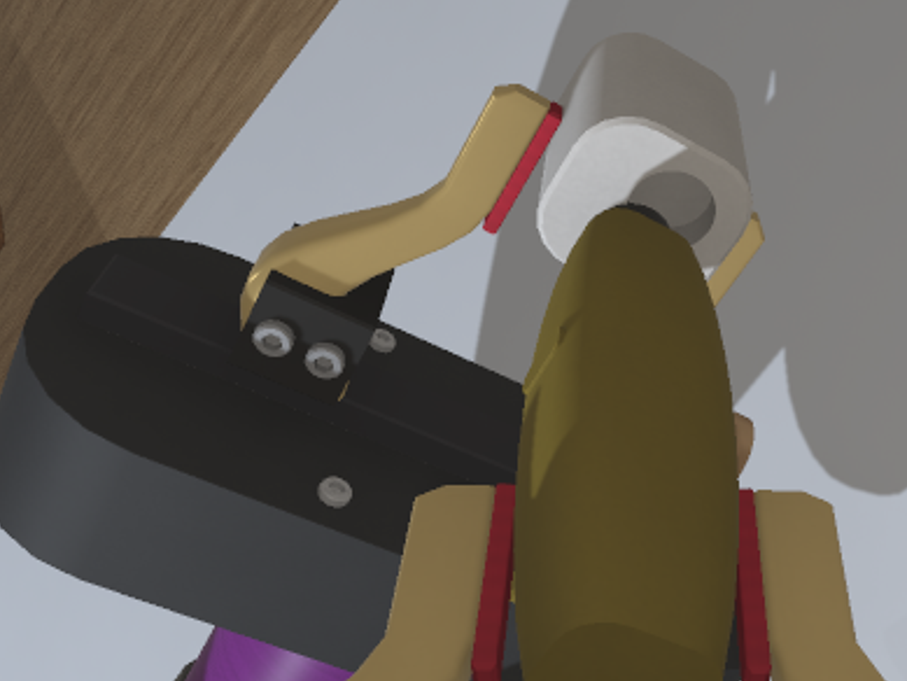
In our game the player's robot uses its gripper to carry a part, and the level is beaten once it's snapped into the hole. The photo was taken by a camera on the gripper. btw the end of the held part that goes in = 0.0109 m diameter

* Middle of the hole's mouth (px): [671, 211]
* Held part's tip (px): [630, 238]
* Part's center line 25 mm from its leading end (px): [629, 351]
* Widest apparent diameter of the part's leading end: 79 px
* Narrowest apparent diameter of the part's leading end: 68 px
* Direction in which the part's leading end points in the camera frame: [-0.01, -0.60, 0.80]
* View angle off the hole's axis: 29 degrees

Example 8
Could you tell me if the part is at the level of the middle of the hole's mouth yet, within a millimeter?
Yes
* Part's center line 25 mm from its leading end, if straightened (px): [629, 351]
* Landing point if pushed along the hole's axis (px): [630, 237]

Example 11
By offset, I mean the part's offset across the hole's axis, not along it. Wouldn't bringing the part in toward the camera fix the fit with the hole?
Yes

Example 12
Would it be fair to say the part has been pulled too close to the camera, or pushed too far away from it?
pushed
